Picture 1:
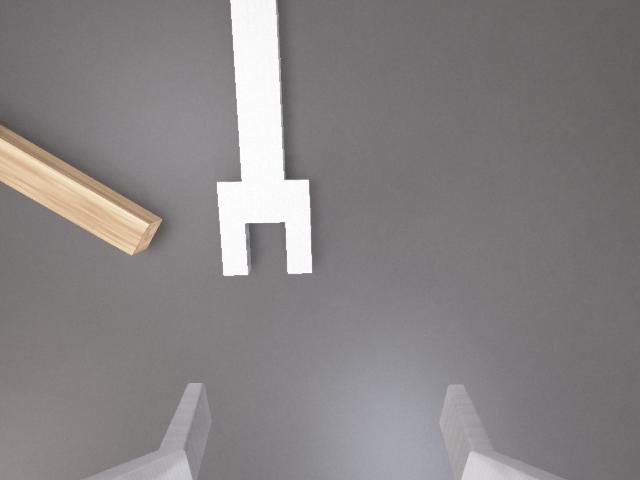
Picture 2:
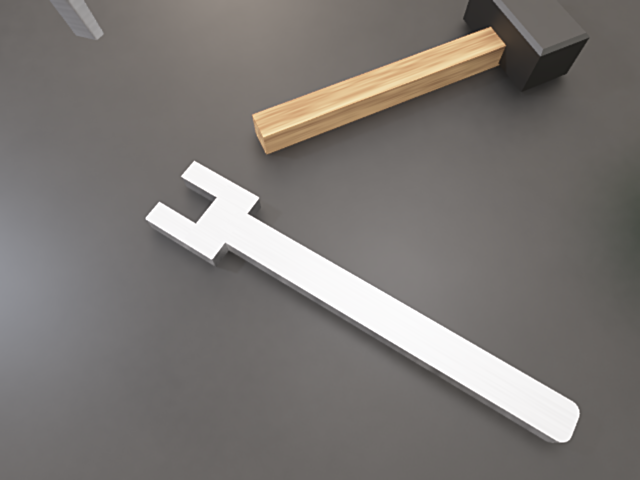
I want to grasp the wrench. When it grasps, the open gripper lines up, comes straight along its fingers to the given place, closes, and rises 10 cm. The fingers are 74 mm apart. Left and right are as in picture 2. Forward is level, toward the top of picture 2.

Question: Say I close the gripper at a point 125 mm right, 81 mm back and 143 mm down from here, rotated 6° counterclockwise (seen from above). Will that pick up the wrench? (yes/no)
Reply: no
